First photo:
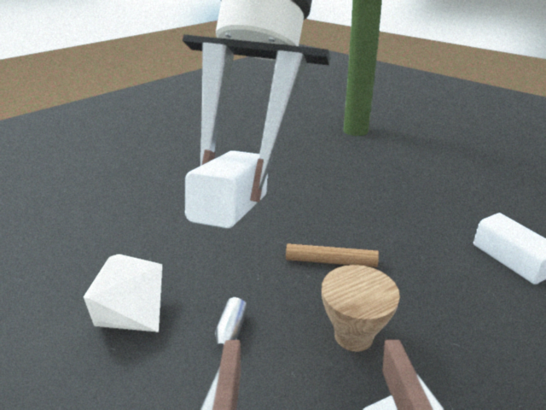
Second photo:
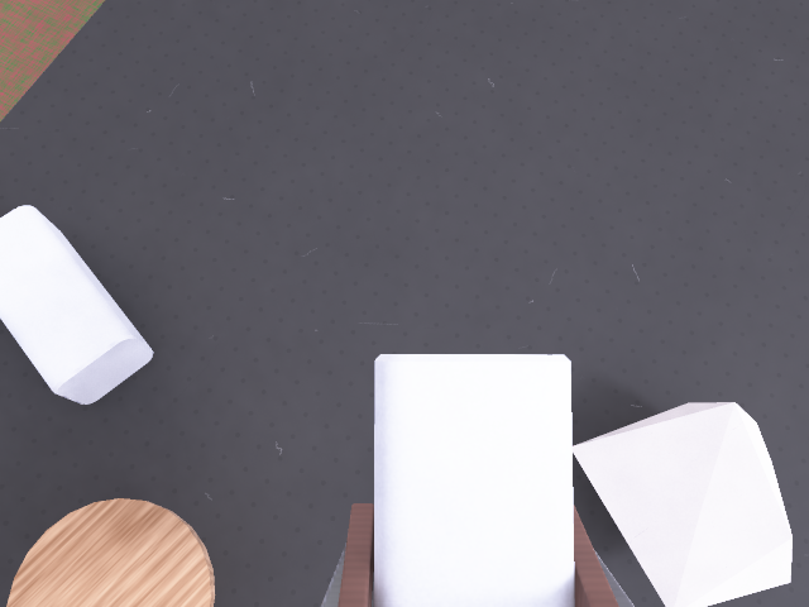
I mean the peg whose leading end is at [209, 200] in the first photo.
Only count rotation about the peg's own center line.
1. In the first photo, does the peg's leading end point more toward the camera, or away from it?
toward
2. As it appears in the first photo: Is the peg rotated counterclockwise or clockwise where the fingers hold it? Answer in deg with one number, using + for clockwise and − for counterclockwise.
-2
